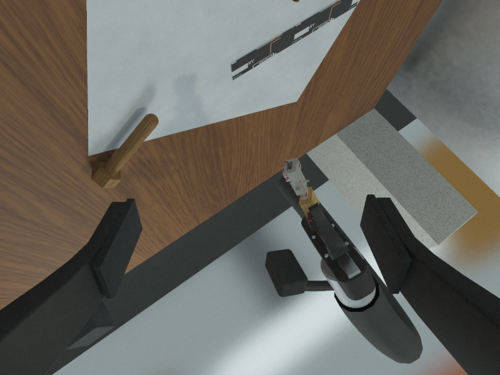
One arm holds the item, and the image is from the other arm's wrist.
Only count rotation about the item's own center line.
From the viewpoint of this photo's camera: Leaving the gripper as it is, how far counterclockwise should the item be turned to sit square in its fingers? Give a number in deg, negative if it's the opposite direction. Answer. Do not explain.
+29.7
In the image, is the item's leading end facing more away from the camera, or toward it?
Toward
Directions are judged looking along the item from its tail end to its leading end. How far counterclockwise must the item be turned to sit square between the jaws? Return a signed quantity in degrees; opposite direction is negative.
-29.7
